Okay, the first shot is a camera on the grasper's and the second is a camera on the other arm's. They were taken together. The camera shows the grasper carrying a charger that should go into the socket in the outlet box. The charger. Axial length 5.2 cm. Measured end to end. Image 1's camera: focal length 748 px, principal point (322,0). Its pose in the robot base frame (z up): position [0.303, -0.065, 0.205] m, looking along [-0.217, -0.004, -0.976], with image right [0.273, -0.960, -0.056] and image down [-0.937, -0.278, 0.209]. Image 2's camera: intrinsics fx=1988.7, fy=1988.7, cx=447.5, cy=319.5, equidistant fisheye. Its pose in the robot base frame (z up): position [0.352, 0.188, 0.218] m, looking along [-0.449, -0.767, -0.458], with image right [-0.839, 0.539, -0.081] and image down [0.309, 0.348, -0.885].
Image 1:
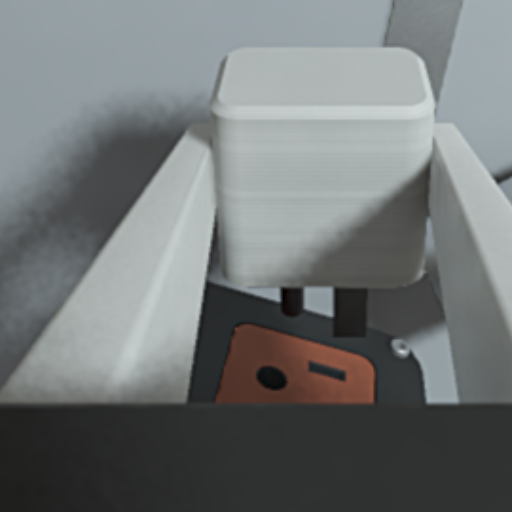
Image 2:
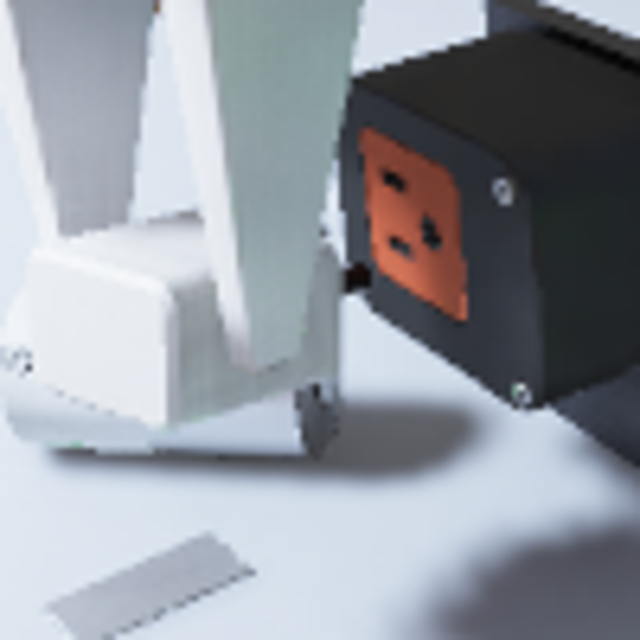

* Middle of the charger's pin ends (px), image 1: (322,310)
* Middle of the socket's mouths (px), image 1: (300,386)
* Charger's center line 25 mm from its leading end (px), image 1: (322,206)
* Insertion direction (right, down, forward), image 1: [-0.27, 0.94, 0.22]
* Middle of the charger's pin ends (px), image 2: (338,268)
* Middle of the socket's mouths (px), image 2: (412,223)
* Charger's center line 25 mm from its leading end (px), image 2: (228,300)
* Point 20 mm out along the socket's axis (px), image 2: (310,257)
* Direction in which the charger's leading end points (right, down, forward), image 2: [0.67, -0.22, 0.71]
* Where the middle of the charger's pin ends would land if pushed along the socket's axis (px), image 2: (414,242)
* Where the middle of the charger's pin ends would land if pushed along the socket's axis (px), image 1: (302,373)

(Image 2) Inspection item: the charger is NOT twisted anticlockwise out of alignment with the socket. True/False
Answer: False

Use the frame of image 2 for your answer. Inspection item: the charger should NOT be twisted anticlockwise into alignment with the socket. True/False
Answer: True

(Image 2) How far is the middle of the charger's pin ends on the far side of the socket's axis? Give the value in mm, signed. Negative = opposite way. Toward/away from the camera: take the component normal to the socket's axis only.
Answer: 2

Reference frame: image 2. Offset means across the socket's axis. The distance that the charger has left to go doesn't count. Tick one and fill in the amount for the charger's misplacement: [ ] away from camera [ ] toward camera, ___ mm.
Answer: Away from camera, 2 mm

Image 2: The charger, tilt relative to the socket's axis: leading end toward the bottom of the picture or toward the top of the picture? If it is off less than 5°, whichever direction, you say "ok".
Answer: ok

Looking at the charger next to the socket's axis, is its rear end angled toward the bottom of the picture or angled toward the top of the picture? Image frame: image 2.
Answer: Up

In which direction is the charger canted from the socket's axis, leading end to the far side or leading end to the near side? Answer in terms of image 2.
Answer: Far side

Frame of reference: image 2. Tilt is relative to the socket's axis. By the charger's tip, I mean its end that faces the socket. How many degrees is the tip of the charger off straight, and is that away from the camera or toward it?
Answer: 18°, away from the camera

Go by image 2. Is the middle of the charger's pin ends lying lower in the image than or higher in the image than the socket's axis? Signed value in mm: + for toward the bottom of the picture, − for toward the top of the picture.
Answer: 3

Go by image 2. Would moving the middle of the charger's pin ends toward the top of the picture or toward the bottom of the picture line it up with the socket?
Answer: Up

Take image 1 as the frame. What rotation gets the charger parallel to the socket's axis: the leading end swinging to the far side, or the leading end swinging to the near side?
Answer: Near side

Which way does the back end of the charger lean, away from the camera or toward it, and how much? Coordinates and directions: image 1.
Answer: Toward the camera, 13 degrees.
